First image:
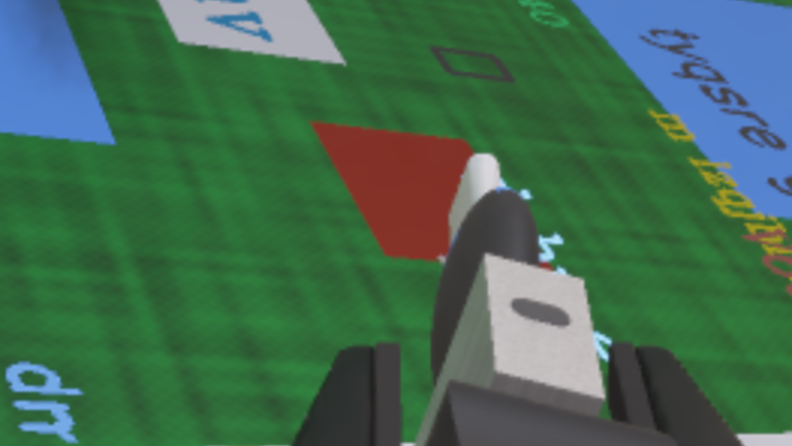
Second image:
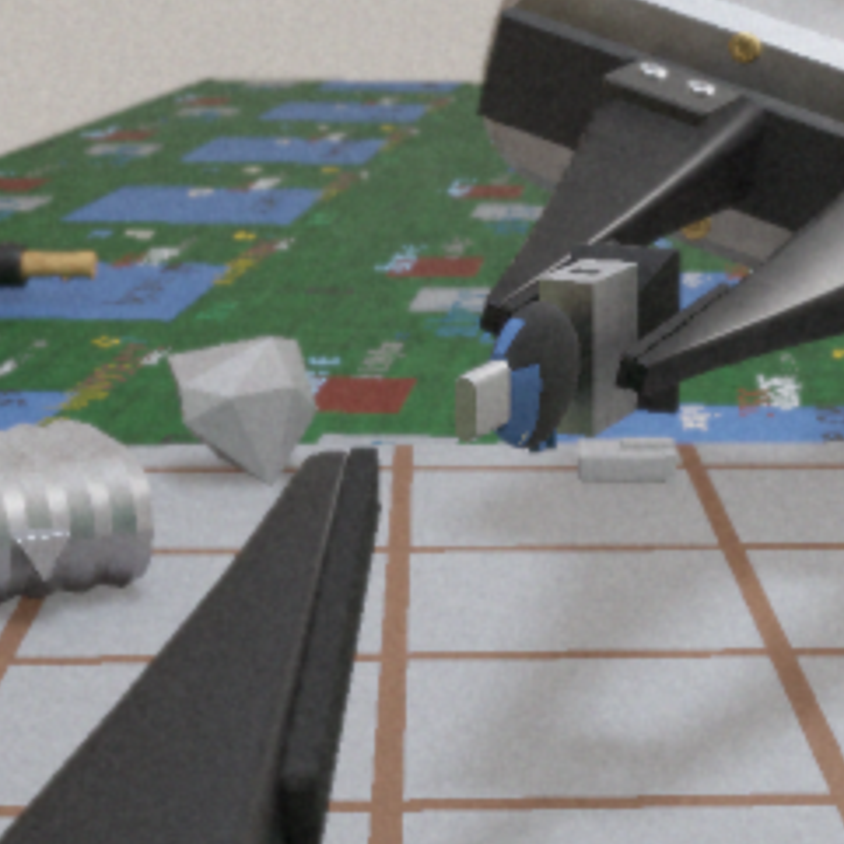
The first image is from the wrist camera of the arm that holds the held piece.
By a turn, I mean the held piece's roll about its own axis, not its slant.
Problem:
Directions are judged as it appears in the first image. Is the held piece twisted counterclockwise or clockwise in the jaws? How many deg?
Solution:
16.6 degrees clockwise
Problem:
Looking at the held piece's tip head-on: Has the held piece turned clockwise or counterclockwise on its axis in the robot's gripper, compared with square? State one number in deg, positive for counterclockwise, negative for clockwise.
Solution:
16.6
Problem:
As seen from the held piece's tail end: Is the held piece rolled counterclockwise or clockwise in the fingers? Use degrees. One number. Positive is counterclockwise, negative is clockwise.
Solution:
-16.6
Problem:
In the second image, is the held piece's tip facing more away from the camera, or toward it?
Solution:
Toward
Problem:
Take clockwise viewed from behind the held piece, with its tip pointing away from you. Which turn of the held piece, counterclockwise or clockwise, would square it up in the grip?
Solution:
Counterclockwise
